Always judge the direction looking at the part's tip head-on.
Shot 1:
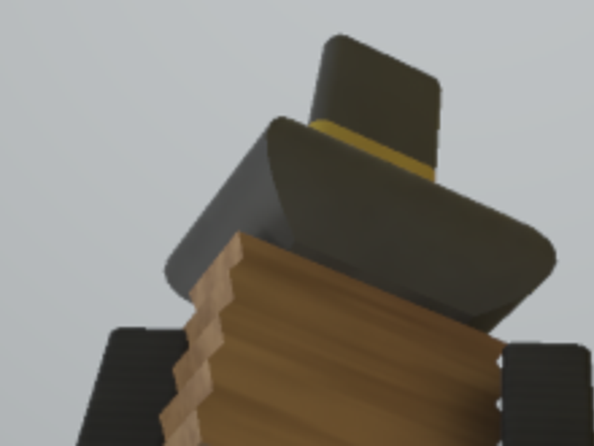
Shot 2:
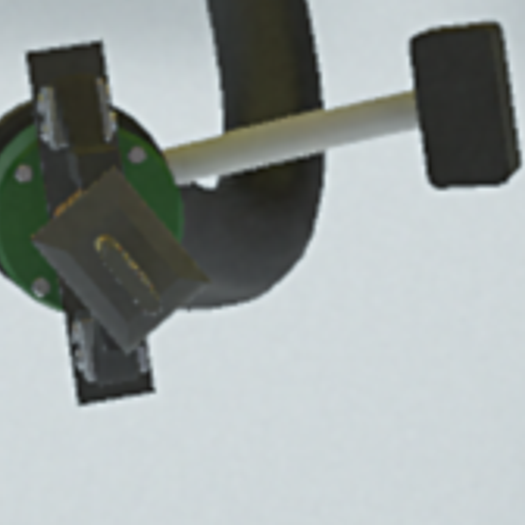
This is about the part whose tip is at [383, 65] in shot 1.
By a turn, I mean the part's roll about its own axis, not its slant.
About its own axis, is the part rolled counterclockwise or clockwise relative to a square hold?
Counterclockwise
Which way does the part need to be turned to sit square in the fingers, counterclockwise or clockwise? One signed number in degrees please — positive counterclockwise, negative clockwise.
-31
